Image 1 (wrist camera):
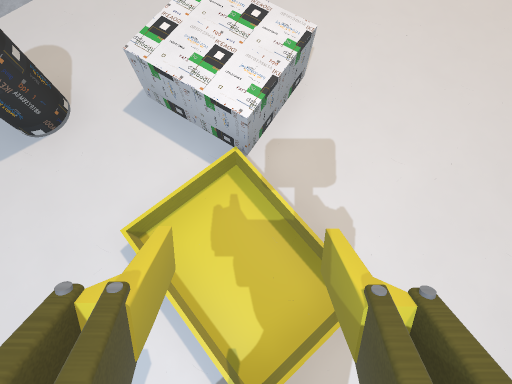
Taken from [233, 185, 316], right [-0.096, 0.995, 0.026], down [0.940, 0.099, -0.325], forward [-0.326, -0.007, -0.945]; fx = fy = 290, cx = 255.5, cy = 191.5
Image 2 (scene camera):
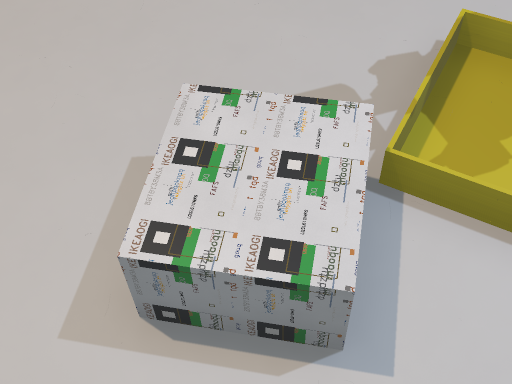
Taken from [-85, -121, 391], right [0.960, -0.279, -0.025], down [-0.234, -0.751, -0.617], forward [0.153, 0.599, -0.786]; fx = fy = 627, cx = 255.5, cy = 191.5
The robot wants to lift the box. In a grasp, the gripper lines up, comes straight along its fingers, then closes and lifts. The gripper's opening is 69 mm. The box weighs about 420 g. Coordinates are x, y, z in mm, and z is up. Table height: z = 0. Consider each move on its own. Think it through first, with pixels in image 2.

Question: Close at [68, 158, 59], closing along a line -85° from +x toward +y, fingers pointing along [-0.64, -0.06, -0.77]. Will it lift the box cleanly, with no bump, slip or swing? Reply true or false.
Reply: Open fingertips: [342, 104] and [386, 169]
Their height above the table: 59 mm
Way in: clear.
The fingers overlap it by 20 mm from their tips.
They meet a corner or a slope.
That's too steep for friction to hold.
Answer: false

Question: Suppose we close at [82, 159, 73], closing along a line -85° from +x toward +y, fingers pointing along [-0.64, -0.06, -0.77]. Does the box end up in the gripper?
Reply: Open fingertips: [360, 86] and [407, 150]
Their height above the table: 73 mm
Way in: clear.
The fingers overlap it by 1 mm from their tips.
They meet a corner or a slope.
That's too steep for friction to hold.
Answer: No.
